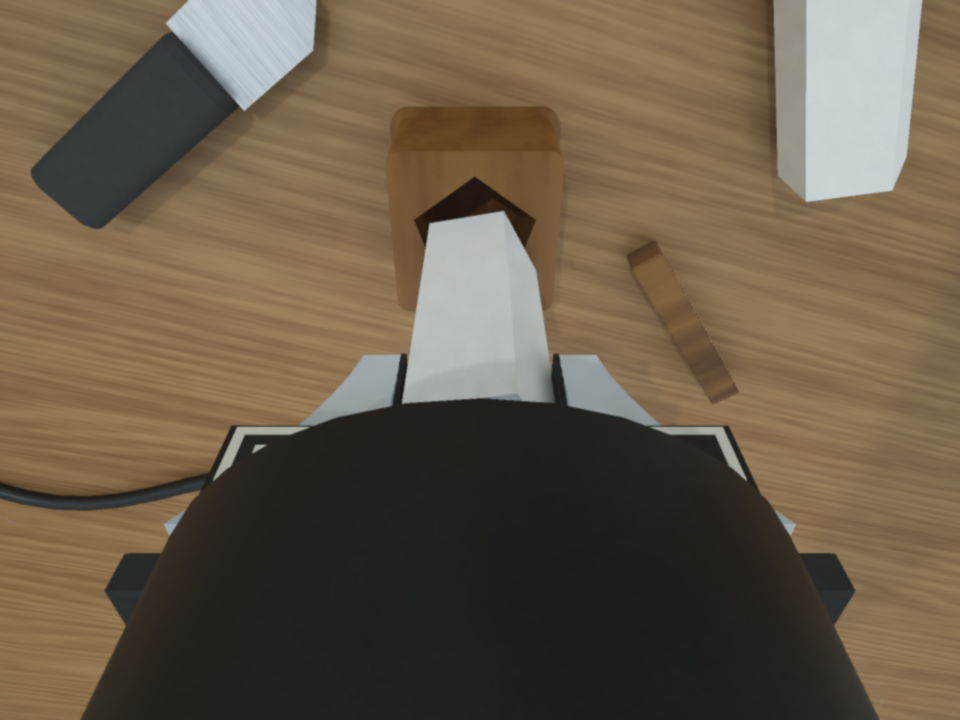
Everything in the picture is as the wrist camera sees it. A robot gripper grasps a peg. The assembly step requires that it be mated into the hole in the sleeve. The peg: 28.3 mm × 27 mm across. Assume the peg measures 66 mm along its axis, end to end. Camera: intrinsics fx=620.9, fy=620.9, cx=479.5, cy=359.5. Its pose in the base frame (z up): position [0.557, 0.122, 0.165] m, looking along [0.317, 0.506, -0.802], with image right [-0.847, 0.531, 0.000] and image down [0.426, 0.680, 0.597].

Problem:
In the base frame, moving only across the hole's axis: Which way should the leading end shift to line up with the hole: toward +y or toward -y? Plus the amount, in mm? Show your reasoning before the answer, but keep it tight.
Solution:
Move to the right ≈ -0.3 mm, along [-0.84, 0.54, 0.00]
Move further from the camera ≈ -6.1 mm, along [0.54, 0.84, 0.00]
y: -0.3 × 0.54 + -6.1 × 0.84 = -5.3 mm
Answer: -y, 5.3 mm
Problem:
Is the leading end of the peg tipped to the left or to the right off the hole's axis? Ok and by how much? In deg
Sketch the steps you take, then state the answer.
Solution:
Leading end at (475, 263)
30 mm back along its center line: (475, 332)
If it were straight, that would be at (475, 332)
The difference has a component of 0.0 px to the right
At about 4.88 px/mm, that's 0.0 / 4.88 = 0.0 mm
Its rear end leans asin(0.0 / 30) = 0° that way
Answer: 0°
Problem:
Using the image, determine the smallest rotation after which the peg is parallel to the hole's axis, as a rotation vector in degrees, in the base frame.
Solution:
[0, 0, 0]
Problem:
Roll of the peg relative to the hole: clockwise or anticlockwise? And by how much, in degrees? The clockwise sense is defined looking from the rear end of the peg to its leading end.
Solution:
clockwise, 26°
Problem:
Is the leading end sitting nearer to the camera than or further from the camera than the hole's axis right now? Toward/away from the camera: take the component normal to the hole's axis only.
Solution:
further
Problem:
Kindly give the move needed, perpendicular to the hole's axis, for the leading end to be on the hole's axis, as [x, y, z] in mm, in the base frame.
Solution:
[-3.1, -5.3, 0.0]
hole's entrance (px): (475, 238)
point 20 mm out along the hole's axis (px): (474, 279)
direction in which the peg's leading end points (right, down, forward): [0.00, -0.60, 0.80]
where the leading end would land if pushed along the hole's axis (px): (475, 261)
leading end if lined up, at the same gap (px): (475, 240)
